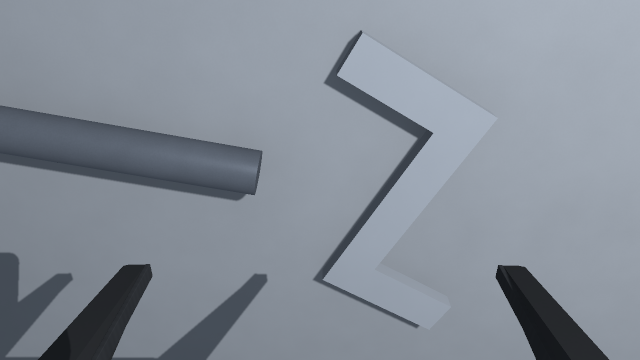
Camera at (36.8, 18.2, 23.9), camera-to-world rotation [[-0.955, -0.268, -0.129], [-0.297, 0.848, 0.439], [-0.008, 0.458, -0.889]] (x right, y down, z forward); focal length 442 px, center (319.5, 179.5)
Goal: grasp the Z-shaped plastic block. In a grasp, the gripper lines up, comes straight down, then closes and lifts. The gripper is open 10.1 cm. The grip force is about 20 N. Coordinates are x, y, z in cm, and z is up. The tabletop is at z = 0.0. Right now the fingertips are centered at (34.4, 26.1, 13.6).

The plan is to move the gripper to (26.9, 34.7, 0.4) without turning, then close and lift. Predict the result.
It's held firmly, and lifts cleanly.

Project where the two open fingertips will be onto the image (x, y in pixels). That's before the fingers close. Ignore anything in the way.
(315, 268) and (467, 269)

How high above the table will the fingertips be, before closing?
0.4 cm

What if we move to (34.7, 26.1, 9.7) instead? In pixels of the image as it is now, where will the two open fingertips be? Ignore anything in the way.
(179, 200) and (452, 201)

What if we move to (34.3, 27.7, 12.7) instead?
(156, 288) and (465, 290)

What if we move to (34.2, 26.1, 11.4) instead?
(179, 229) and (478, 230)

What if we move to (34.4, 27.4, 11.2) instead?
(170, 254) and (455, 255)
